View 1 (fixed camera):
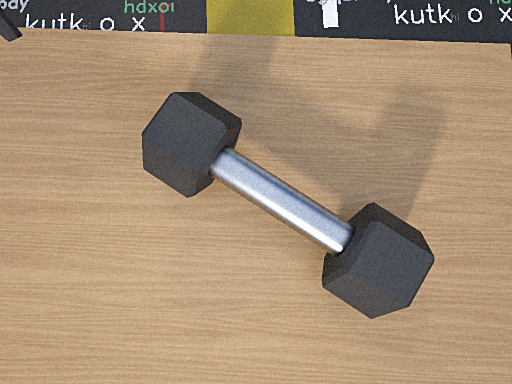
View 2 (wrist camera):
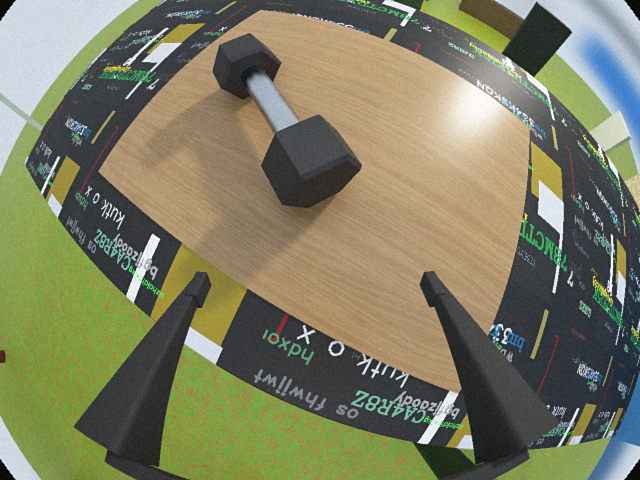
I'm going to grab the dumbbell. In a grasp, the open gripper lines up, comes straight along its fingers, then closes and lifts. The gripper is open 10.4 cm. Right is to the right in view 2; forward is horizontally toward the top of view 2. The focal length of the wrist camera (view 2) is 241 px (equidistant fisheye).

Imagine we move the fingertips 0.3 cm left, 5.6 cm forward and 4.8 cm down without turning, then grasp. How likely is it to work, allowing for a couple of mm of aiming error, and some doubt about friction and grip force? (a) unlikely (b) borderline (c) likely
a

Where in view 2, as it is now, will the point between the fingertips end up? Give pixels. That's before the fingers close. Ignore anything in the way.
(311, 202)

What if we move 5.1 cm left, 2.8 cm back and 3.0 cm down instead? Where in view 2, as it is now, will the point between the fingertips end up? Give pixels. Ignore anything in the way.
(231, 325)

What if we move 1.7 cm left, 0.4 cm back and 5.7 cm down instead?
(291, 288)

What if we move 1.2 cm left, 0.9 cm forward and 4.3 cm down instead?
(297, 268)

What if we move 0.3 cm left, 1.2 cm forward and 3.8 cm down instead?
(310, 263)
